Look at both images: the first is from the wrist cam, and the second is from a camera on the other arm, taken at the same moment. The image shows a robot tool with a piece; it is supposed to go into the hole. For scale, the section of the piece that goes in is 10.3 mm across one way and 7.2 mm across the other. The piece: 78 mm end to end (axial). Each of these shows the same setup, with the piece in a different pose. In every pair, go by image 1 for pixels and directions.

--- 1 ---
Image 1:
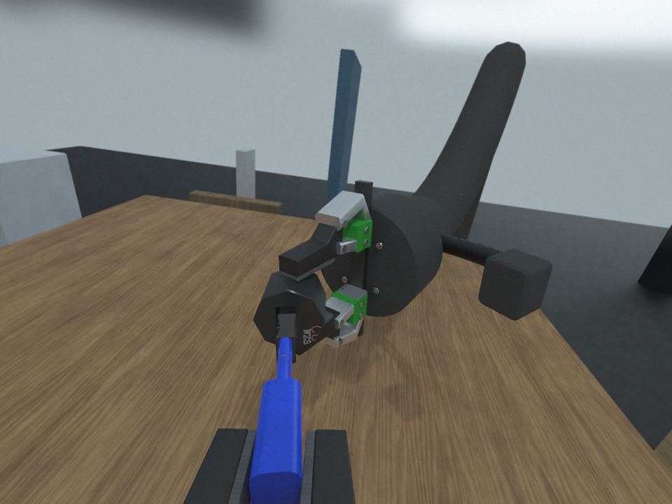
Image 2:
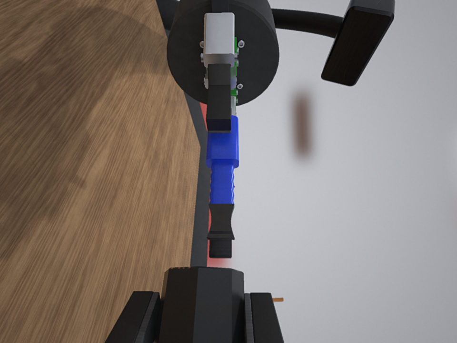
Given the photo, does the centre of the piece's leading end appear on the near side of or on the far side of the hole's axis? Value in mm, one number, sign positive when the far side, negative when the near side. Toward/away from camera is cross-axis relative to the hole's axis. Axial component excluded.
-5.9

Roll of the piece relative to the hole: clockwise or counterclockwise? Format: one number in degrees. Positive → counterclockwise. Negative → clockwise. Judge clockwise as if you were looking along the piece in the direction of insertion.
0

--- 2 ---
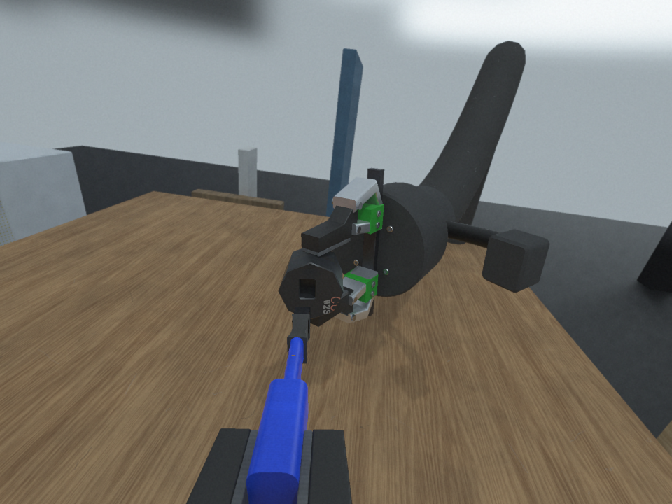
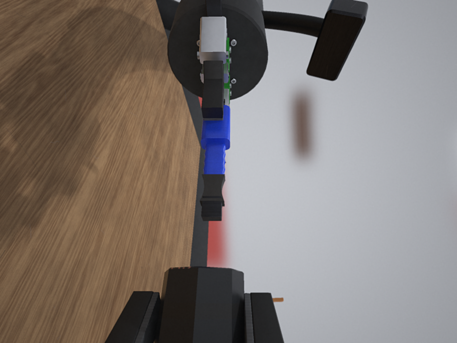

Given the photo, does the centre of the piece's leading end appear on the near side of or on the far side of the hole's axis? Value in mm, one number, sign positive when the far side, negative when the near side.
0.0

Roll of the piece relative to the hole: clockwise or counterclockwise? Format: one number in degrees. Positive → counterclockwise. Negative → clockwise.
0

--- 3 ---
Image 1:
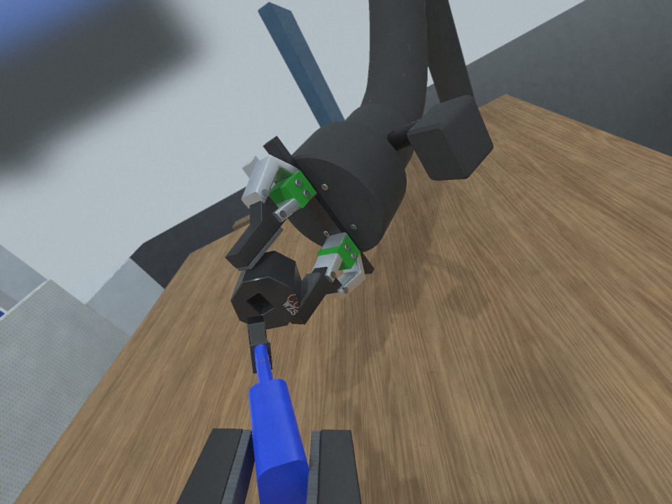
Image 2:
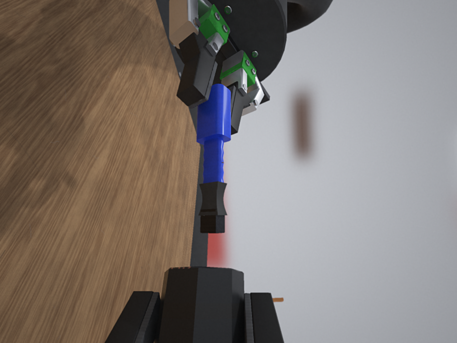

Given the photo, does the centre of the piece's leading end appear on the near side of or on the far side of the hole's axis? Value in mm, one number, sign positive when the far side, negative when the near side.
-1.6

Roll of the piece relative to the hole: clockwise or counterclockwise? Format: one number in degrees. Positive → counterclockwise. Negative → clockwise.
-35

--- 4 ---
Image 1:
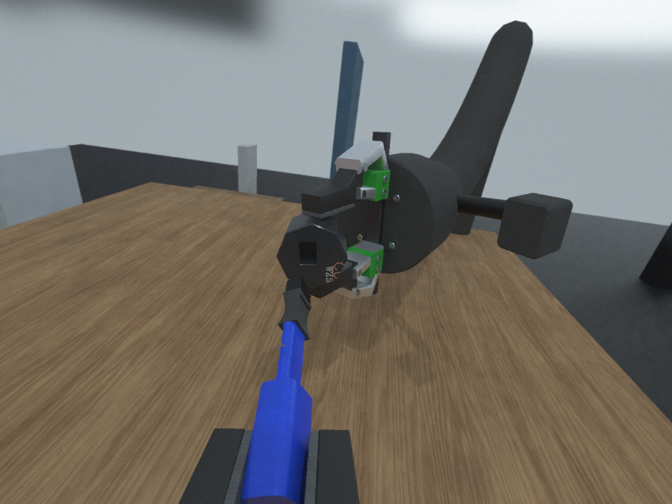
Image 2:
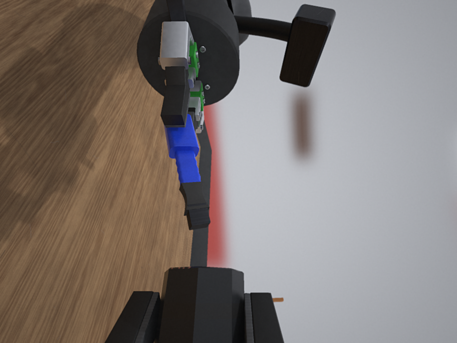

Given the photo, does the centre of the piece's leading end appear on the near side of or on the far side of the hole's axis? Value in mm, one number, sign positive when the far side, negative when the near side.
6.5

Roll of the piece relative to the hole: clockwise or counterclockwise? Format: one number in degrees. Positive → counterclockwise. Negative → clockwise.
21

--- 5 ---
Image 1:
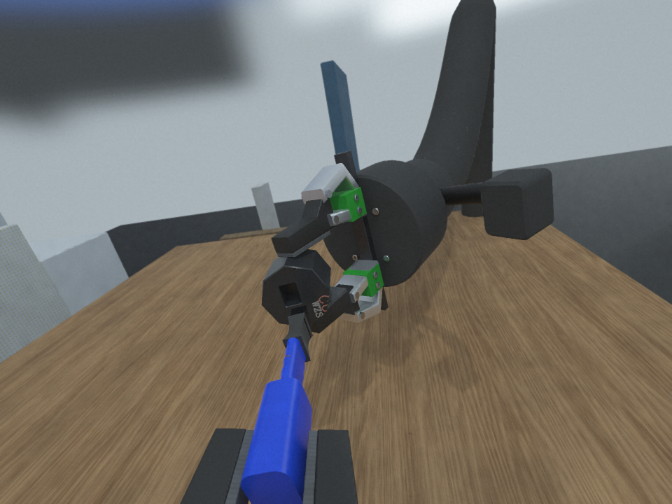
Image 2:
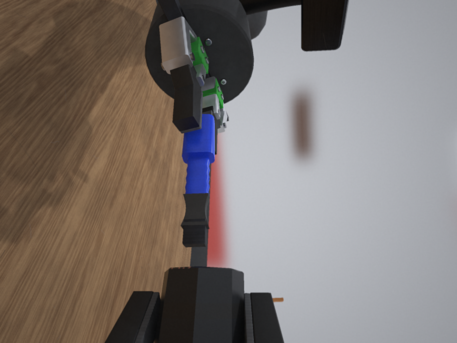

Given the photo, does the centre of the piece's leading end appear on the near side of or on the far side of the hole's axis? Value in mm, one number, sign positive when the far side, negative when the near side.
3.2

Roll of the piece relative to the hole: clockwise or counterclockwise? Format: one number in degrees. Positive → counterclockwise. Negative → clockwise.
0
